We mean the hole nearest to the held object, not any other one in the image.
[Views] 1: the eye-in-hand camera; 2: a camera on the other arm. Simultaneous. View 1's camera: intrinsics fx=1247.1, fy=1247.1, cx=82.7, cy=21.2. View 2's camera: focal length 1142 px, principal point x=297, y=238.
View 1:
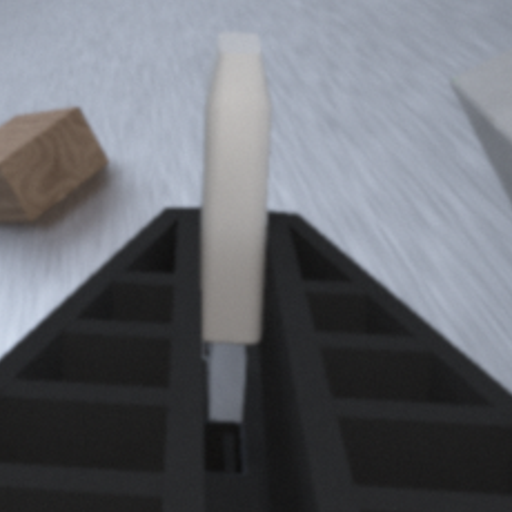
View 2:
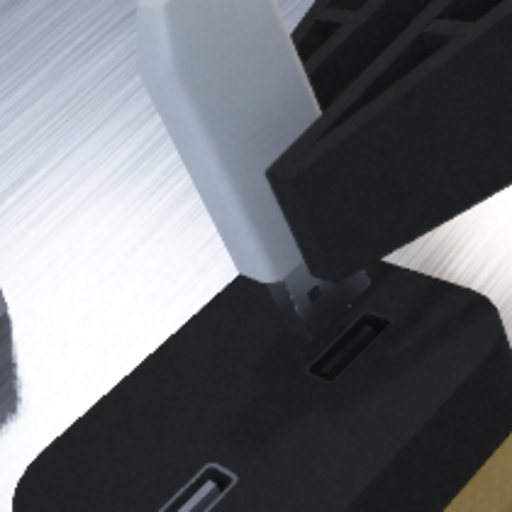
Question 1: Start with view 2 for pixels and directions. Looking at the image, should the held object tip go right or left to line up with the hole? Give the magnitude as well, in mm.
Right, 0.2 mm

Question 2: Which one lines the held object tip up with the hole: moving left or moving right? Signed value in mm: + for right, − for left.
0.2
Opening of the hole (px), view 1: x=222, y=447
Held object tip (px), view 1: x=224, y=398
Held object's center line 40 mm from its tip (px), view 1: x=236, y=110
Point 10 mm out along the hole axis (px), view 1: x=225, y=379
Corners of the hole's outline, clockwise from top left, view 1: x=204, y=421, x=240, y=423, x=243, y=475, x=204, y=472
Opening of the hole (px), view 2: x=349, y=346
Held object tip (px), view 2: x=331, y=309
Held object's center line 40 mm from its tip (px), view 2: x=213, y=50
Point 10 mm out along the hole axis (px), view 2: x=324, y=291
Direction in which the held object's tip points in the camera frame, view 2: [0.35, 0.77, 0.54]
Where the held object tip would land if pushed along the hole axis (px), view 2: x=348, y=347
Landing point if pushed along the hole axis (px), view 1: x=222, y=446

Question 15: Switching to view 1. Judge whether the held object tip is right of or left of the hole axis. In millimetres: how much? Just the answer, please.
0.0 mm
